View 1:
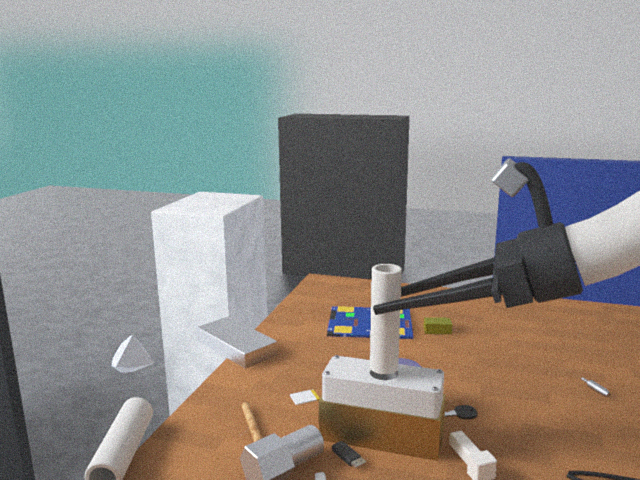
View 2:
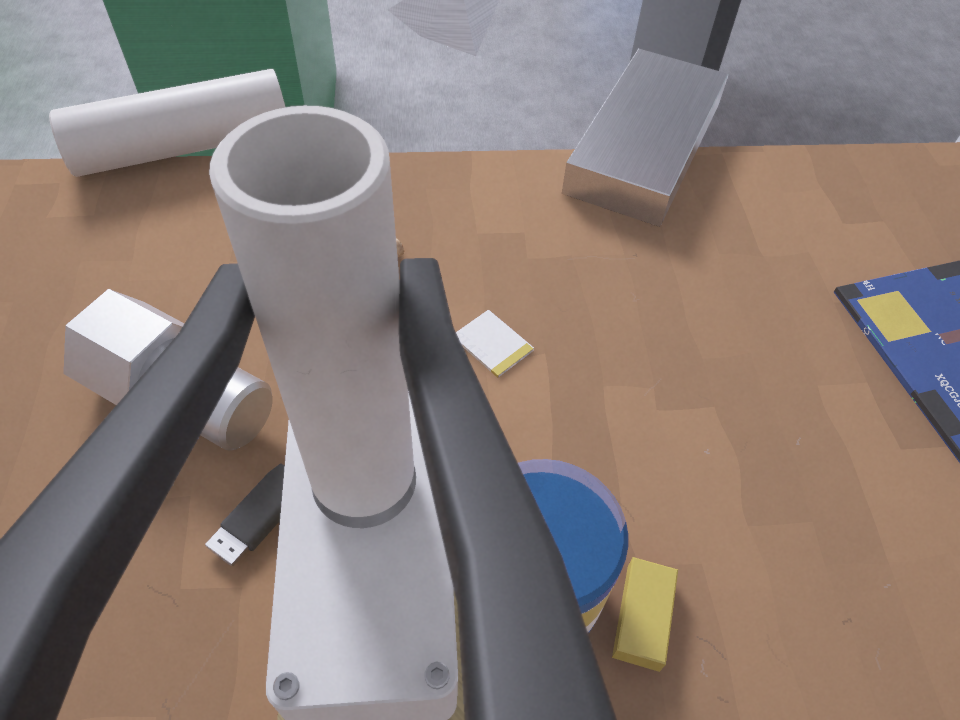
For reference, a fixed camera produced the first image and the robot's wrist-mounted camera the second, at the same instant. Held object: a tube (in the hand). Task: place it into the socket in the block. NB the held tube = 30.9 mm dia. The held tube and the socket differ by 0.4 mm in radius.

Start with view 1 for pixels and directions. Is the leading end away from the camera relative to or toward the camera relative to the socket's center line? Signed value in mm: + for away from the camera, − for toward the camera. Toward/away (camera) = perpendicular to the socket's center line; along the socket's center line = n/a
0.0

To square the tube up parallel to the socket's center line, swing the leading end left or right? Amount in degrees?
0°

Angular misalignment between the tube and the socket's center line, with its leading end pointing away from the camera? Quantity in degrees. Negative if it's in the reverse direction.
0

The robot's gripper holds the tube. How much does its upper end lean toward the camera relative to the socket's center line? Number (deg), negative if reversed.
0
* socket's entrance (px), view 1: (383, 373)
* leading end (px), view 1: (384, 367)
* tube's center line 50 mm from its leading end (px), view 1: (385, 325)
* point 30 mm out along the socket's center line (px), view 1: (384, 348)
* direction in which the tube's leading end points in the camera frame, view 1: [0.01, 0.96, 0.29]
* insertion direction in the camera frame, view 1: [0.01, 0.96, 0.28]
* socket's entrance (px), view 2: (364, 479)
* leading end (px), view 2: (361, 468)
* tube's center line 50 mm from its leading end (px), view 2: (342, 372)
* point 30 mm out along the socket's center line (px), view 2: (354, 428)
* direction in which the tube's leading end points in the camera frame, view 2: [-0.03, 0.59, 0.81]
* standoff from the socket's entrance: 7.2 mm
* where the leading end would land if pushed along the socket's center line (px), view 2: (364, 479)
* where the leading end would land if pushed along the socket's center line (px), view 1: (383, 373)
